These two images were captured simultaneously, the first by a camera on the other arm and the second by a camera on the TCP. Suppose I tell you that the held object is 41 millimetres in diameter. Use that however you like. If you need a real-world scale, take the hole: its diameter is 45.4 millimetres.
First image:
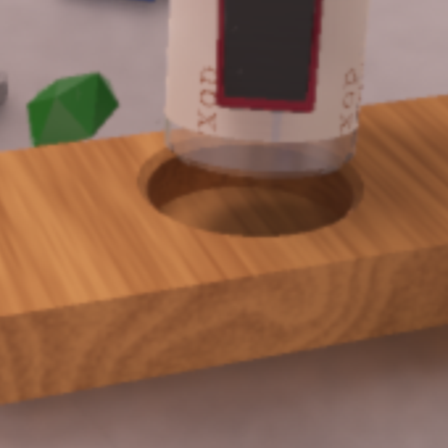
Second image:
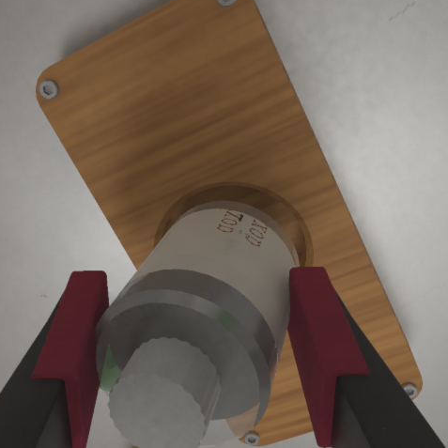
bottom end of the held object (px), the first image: (258, 153)
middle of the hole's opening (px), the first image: (250, 181)
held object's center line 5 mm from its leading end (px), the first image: (260, 131)
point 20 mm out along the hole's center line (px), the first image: (254, 96)
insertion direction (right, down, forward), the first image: [-0.01, 0.86, 0.51]
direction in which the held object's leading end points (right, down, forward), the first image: [-0.04, 0.94, 0.34]
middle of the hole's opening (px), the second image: (232, 256)
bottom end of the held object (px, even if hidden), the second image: (231, 262)
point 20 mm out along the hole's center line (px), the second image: (229, 289)
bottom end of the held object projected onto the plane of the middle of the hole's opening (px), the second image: (231, 251)
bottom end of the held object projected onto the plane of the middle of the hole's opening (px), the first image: (257, 181)
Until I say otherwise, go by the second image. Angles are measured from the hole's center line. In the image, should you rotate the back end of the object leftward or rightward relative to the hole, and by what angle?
Rightward, 11°
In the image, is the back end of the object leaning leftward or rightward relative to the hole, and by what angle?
Leftward, 11°
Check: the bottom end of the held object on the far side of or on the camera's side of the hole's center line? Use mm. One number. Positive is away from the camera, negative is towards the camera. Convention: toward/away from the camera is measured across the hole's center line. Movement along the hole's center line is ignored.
-1
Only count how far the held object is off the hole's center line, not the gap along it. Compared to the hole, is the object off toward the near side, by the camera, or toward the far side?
Toward the near side, 1 mm.
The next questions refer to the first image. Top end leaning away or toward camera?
away
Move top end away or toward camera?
toward
